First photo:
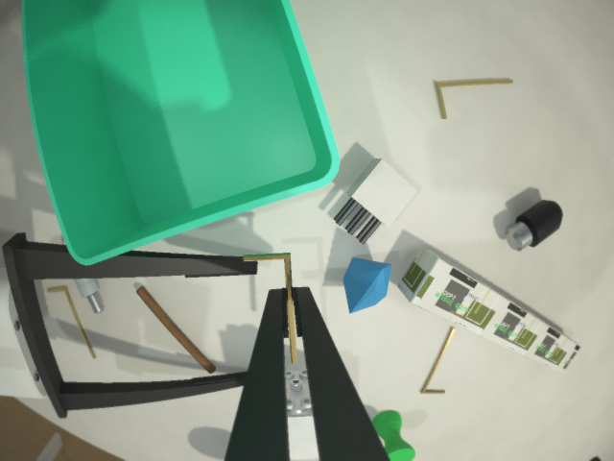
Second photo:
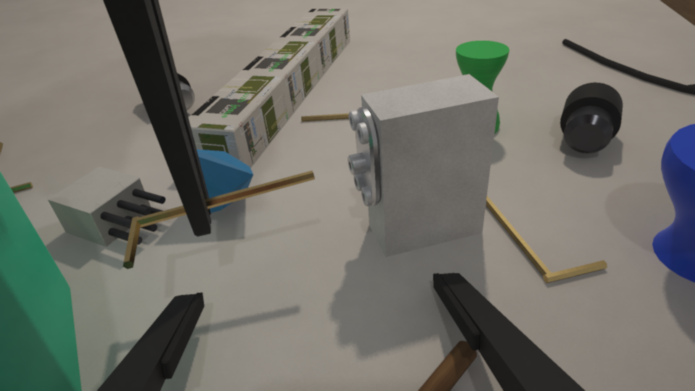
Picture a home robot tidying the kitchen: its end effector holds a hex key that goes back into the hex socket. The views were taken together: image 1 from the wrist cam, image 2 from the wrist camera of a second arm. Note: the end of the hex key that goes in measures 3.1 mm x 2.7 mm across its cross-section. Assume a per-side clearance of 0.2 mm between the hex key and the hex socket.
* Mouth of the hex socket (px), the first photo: [295, 381]
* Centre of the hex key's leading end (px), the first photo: [294, 363]
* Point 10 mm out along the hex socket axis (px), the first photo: [294, 367]
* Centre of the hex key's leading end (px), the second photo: [313, 174]
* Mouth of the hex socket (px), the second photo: [350, 165]
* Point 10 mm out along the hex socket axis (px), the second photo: [320, 171]
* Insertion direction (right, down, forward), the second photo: [0.96, -0.22, 0.17]
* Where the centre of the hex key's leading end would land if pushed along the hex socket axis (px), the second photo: [350, 167]
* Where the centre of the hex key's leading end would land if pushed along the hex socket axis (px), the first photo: [295, 380]

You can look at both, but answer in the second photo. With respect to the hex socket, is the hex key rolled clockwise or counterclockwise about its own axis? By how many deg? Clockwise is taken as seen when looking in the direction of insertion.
Unclear from this view: somewhere between 5° clockwise and 39° counterclockwise. I'd look again from closer, or from another side.

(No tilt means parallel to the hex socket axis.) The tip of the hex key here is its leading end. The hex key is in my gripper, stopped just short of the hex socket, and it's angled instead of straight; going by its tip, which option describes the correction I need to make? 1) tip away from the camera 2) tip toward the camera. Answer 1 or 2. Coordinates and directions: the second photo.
1

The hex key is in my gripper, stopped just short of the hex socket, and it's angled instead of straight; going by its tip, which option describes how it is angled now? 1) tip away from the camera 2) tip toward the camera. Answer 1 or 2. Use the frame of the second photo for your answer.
2

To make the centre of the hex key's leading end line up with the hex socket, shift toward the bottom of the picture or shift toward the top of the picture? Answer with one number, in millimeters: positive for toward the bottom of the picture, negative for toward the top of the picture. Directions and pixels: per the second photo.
-0.5

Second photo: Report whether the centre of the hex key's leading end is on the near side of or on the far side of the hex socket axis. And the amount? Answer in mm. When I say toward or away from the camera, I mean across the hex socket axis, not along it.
Far side, 0.2 mm

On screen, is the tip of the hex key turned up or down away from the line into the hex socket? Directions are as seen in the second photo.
up

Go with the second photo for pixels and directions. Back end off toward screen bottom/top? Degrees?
Toward screen bottom, 3°
